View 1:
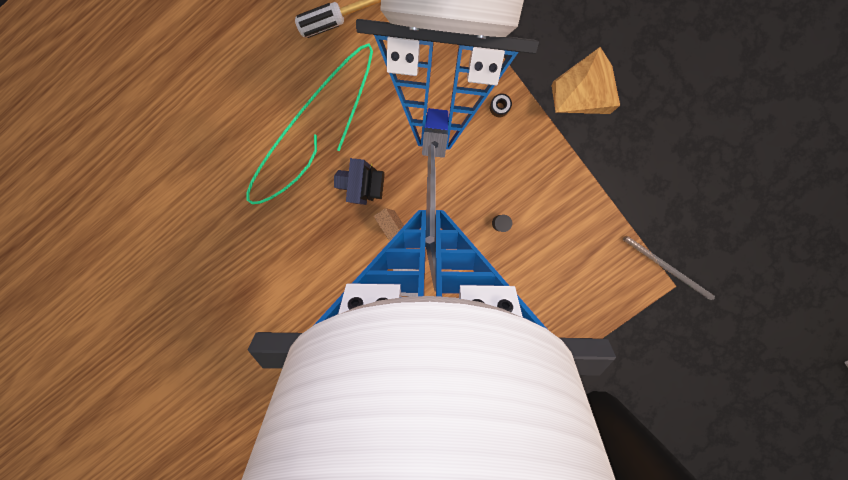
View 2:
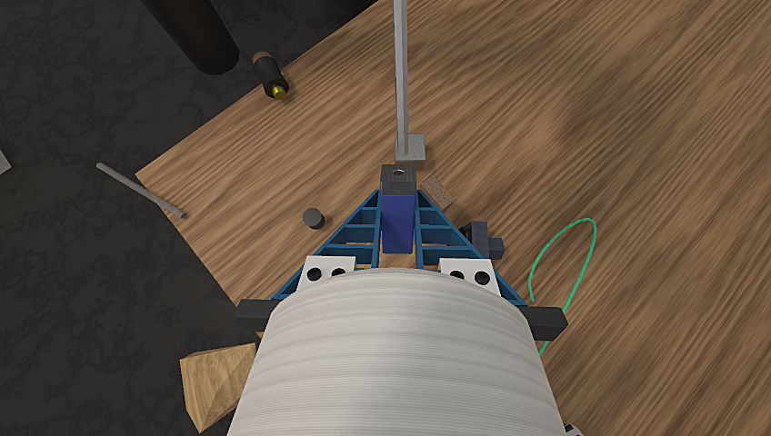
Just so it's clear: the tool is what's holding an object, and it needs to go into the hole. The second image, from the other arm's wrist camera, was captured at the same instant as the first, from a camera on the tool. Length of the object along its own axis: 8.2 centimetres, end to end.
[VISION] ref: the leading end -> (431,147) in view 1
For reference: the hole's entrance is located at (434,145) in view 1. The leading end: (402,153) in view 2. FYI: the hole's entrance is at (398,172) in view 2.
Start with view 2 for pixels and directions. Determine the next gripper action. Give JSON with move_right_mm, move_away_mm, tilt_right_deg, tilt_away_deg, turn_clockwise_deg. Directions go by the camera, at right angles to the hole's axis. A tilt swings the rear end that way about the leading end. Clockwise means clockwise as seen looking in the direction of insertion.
{"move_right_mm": -1.7, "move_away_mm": 2.8, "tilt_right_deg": 2, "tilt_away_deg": 0, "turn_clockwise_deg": 13}
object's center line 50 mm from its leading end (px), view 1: (431,198)
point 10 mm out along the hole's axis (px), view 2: (398,149)
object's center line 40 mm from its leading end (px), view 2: (399,24)
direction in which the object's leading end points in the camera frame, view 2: [0.06, 0.80, 0.60]
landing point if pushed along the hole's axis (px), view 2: (402,175)
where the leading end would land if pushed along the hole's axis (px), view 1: (432,140)

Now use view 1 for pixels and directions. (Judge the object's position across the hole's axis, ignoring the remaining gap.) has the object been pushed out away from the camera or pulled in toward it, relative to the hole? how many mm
pulled in toward the camera, 3 mm
